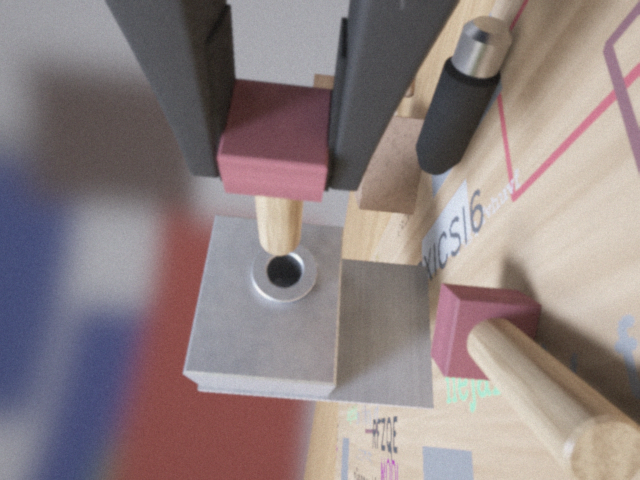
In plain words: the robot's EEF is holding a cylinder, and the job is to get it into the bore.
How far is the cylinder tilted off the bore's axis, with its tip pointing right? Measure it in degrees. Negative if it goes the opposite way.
0
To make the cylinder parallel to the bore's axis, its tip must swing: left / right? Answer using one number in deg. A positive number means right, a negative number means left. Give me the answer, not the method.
0
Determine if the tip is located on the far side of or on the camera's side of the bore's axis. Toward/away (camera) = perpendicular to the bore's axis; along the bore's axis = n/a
far side
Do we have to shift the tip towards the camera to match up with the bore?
yes
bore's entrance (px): (284, 269)
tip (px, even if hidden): (280, 237)
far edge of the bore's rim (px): (284, 253)
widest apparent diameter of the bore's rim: 36 px
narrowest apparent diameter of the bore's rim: 33 px
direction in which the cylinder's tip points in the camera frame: [-0.08, 0.44, 0.90]
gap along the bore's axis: 21.0 mm
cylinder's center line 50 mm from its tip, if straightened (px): (276, 122)
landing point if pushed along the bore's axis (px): (280, 264)
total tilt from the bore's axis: 0 deg
